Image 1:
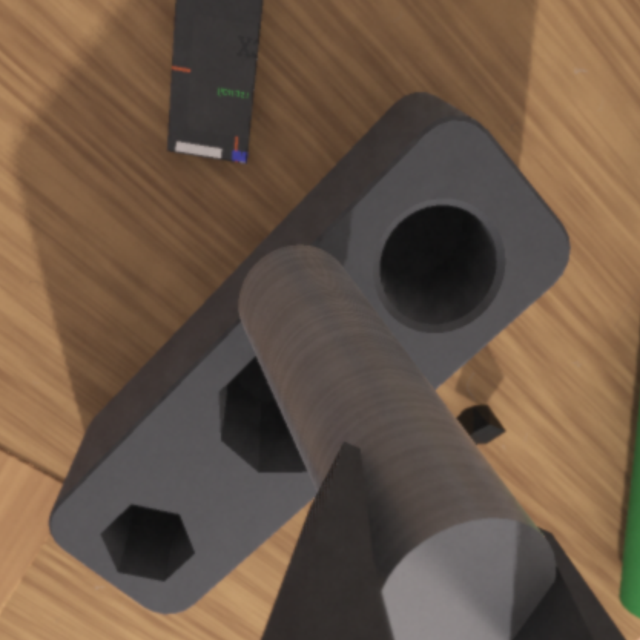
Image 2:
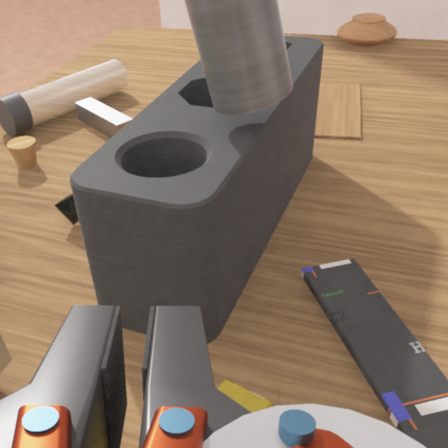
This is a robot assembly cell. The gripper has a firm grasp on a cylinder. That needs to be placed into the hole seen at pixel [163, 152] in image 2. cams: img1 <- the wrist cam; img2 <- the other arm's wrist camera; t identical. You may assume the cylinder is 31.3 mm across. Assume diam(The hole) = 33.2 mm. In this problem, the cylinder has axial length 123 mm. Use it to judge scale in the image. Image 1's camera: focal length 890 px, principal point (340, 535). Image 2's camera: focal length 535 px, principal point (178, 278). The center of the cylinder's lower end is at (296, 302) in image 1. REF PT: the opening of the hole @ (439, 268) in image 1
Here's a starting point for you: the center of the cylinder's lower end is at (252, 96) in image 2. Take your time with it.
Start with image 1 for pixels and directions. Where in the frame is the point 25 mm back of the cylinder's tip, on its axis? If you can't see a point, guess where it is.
(319, 342)
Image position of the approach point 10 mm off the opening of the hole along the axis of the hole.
(445, 278)
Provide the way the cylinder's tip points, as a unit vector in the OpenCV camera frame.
[-0.27, -0.59, 0.76]
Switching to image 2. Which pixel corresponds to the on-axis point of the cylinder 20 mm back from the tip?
(240, 44)
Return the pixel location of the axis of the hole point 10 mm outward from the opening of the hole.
(161, 127)
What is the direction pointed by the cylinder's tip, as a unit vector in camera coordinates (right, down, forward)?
[0.30, 0.74, 0.60]
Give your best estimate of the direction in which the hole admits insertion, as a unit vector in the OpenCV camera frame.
[0.07, 0.76, 0.65]
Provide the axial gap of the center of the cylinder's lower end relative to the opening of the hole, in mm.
11.5
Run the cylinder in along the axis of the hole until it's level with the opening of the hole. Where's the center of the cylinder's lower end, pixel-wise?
(252, 123)
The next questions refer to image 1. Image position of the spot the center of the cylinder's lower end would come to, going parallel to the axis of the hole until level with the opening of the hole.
(295, 290)
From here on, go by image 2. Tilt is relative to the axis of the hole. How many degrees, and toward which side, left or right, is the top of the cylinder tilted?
13 degrees, left
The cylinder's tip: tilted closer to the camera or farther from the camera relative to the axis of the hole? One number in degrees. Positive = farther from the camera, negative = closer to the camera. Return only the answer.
-1
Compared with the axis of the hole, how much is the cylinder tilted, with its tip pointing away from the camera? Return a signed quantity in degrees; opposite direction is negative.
-1
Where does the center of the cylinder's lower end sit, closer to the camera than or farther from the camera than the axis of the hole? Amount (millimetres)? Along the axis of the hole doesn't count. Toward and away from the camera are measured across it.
21.0 mm farther
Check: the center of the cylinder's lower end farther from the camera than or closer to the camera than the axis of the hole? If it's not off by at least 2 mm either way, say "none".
farther
